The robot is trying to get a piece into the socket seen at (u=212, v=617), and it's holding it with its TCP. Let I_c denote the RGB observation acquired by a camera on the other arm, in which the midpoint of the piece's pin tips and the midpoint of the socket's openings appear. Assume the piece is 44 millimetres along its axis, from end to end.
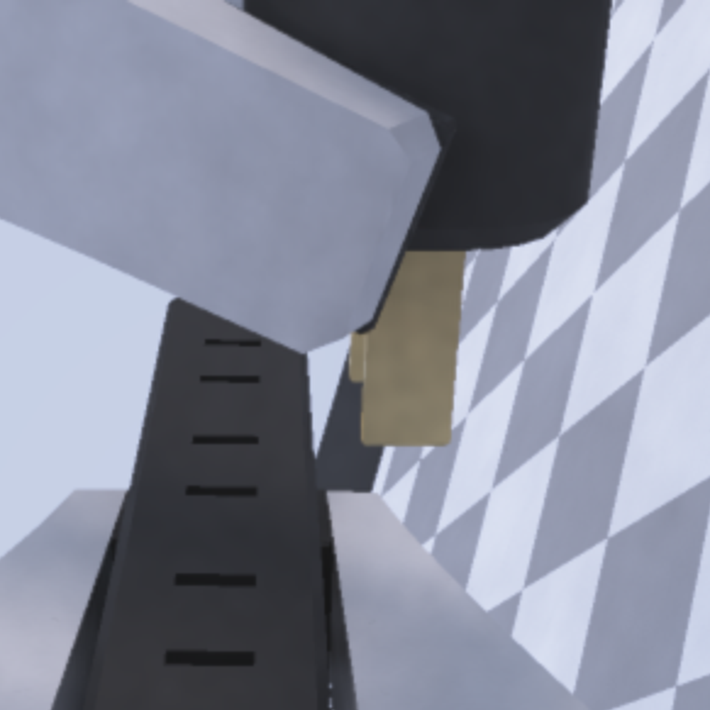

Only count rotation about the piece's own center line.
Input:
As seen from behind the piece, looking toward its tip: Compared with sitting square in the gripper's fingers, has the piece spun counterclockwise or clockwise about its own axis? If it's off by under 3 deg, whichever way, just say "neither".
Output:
counterclockwise
